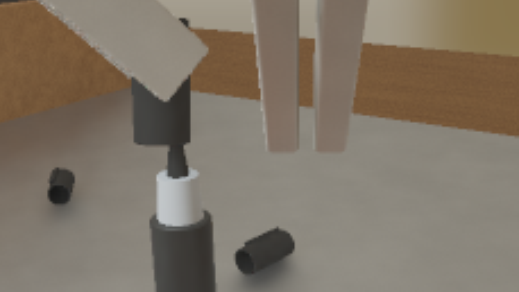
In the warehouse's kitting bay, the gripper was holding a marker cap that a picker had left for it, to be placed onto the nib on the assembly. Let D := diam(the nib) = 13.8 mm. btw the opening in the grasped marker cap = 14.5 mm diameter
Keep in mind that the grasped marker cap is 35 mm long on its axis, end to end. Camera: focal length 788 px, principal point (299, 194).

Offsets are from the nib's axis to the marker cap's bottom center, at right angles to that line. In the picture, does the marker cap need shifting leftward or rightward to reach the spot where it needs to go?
It needs shifting rightward.
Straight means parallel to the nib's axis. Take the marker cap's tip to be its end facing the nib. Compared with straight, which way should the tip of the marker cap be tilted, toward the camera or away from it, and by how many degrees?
Away from the camera, 9°
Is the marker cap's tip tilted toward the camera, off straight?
Yes.
